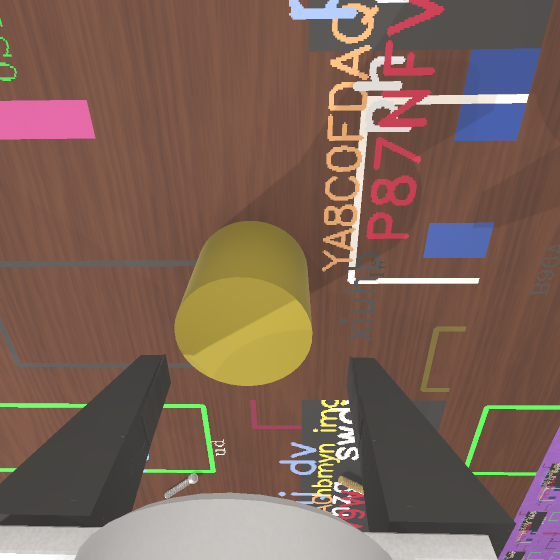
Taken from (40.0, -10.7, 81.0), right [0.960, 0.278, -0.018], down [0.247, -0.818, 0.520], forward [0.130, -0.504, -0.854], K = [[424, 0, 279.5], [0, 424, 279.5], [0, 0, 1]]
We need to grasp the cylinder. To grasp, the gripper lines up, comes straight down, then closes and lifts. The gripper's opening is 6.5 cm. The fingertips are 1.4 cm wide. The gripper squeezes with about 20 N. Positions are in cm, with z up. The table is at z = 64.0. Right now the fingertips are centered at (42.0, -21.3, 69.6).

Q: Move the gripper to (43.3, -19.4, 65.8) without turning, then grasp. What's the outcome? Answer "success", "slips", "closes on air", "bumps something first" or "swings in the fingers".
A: bumps something first

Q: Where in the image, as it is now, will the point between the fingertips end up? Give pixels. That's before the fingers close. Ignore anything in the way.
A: (304, 281)
